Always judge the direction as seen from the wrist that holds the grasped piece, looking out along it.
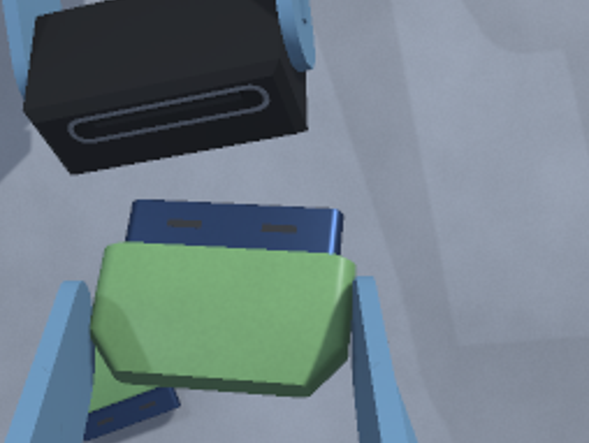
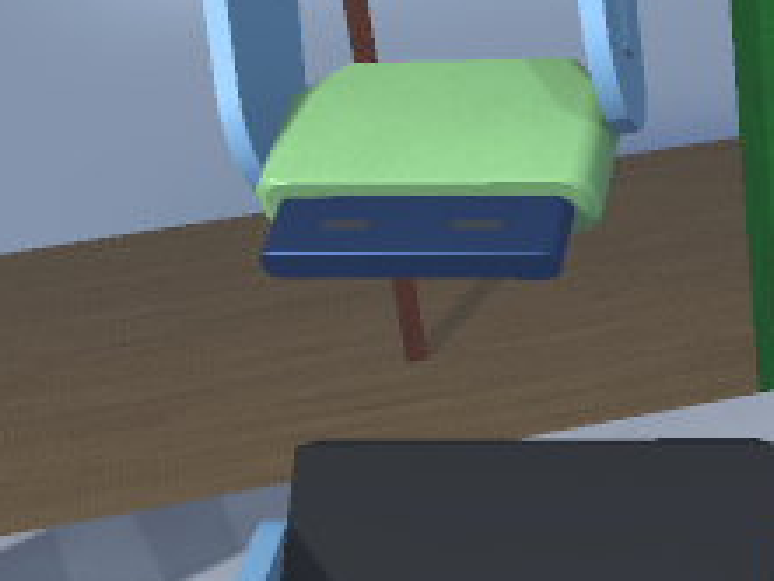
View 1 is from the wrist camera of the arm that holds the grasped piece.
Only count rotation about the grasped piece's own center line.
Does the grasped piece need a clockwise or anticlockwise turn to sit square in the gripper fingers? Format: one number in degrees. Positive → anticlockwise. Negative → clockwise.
-6

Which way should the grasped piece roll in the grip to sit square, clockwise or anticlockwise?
clockwise
